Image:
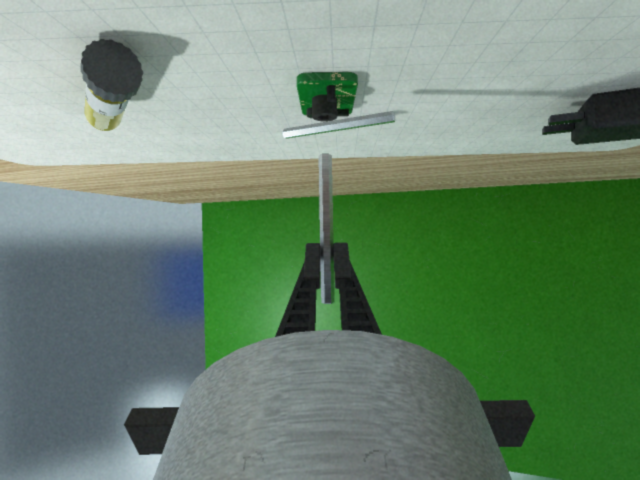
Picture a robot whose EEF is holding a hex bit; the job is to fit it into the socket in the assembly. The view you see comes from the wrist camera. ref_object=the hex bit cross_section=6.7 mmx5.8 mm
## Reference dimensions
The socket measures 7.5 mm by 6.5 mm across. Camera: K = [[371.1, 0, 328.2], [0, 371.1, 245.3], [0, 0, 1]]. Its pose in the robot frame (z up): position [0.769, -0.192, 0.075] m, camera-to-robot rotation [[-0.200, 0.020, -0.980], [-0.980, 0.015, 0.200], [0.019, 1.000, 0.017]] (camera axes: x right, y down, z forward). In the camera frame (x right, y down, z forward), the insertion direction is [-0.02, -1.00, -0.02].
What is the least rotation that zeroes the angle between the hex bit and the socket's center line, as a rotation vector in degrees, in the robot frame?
[0, 0, 0]
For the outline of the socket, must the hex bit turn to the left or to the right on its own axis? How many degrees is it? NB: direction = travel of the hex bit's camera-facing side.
Unclear from this view: probably between 10 degrees left and 25 degrees right. I'd look again from closer, or from another side.
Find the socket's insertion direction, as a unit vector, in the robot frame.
[0.00, 0.00, -1.00]
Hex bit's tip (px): [325, 154]
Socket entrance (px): [324, 117]
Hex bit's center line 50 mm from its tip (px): [327, 253]
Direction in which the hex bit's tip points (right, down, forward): [-0.02, -1.00, -0.02]
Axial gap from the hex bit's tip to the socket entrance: 19 mm
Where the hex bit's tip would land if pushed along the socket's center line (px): [324, 117]
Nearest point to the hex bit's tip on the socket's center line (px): [325, 154]
